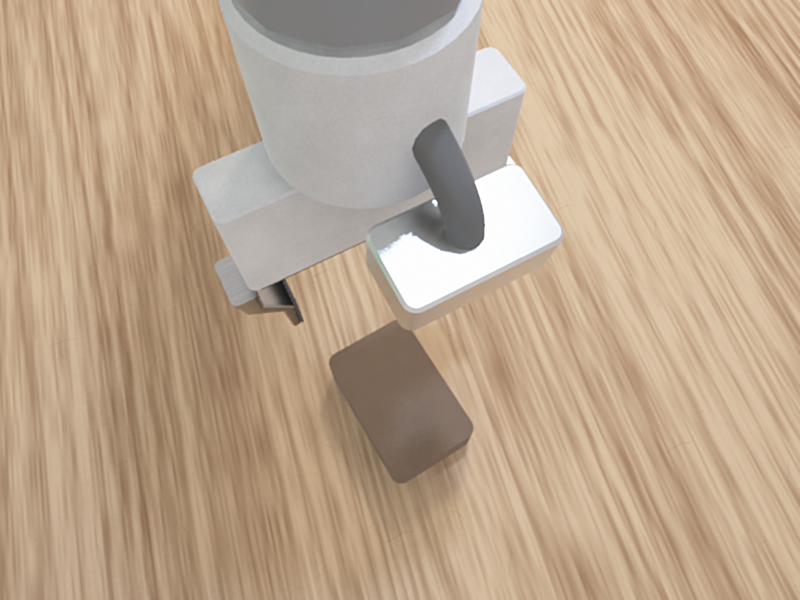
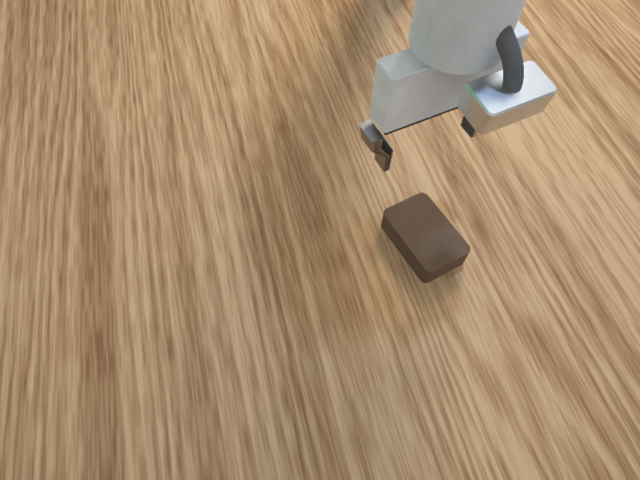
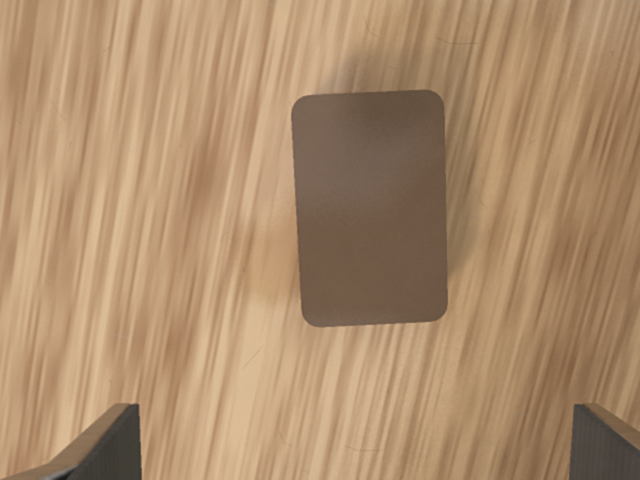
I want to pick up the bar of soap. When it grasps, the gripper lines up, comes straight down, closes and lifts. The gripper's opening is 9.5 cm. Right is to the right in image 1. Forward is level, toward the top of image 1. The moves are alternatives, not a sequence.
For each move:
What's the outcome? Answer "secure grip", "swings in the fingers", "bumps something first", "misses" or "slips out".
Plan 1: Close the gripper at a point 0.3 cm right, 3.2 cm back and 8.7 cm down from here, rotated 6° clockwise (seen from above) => secure grip
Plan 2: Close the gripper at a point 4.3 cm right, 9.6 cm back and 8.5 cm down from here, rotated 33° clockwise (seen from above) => slips out
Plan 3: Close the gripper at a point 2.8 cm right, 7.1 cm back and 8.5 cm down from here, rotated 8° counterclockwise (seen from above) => secure grip
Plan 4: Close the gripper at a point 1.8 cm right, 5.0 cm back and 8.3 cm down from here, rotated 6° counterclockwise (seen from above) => secure grip
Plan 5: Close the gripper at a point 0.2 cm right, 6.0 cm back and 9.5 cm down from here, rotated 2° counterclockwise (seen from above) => secure grip
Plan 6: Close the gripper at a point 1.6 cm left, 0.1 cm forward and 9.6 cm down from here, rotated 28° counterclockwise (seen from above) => slips out
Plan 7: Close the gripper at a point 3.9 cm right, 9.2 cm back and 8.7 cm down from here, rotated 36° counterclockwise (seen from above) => slips out
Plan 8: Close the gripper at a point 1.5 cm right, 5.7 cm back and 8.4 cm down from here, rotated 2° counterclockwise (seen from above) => secure grip
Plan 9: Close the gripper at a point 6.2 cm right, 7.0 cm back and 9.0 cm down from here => bumps something first
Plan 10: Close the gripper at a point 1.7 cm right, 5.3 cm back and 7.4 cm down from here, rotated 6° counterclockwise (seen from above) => misses
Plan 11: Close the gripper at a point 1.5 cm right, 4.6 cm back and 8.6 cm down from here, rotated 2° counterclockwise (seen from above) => secure grip
